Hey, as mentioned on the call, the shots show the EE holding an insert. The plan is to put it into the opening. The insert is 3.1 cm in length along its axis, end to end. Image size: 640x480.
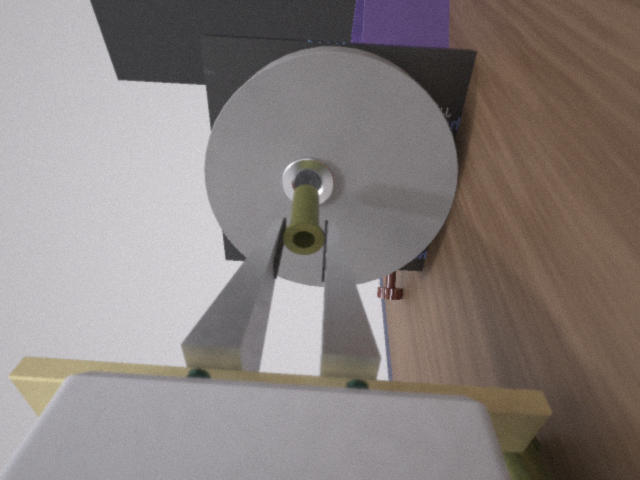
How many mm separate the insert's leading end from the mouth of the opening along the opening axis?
9.2 mm
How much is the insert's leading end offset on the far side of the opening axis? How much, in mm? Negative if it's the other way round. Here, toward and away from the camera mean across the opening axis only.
1.8
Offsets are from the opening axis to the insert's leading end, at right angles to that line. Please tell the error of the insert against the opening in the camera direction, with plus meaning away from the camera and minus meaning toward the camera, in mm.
+1.8 mm
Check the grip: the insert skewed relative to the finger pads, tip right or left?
Left
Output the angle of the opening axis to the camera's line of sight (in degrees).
24°
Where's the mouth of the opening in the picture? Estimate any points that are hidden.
(307, 183)
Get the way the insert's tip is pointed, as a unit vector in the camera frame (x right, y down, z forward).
[0.00, -0.64, 0.77]
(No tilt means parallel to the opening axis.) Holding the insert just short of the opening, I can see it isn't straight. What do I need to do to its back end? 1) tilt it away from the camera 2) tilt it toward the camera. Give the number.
2
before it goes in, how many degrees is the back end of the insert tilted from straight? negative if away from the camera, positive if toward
-7°
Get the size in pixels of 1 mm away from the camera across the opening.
1.9
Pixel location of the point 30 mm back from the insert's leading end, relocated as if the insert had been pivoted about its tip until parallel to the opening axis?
(301, 230)
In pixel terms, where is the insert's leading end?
(306, 195)
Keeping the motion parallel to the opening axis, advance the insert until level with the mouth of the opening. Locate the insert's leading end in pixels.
(307, 187)
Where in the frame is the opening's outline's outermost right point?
(321, 186)
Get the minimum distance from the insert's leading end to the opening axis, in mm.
1.8 mm
